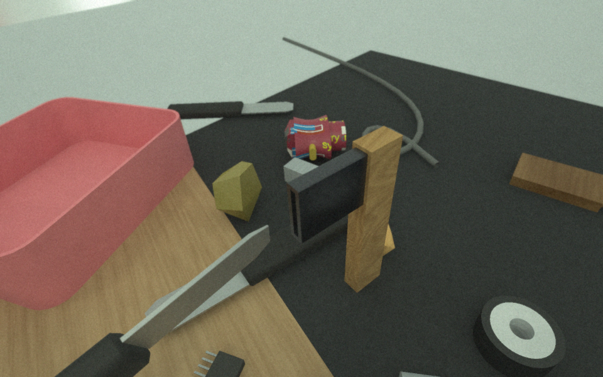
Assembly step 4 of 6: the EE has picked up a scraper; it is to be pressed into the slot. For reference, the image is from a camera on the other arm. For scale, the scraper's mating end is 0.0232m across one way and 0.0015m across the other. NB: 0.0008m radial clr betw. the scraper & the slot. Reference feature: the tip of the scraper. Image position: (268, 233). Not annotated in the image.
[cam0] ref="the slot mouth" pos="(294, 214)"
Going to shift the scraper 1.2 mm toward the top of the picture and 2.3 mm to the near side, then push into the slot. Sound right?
No. Swing the scraper's tail end 9.5° toward the top of the picture and 5.3° to the near side, pivoting on its tip. Roll it 18.8° counterclockwise, as seen from its tail end. Then make that move, and slide it straight in.
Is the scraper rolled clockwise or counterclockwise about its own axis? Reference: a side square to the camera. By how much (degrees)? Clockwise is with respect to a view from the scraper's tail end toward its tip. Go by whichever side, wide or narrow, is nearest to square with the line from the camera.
Counterclockwise, 18.3°
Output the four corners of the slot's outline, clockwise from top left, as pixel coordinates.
(290, 189), (295, 193), (298, 237), (294, 233)
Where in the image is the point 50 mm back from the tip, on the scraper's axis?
(154, 328)
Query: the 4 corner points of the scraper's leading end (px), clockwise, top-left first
(267, 224), (268, 226), (270, 241), (268, 239)
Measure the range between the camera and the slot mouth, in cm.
13.6 cm
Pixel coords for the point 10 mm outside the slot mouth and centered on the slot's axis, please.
(273, 226)
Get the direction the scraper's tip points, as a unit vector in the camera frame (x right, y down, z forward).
[0.72, -0.58, 0.38]
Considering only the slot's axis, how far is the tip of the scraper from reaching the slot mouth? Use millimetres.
12.3 mm
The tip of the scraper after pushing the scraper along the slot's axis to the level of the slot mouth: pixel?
(294, 218)
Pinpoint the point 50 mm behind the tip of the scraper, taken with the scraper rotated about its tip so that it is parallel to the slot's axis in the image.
(139, 309)
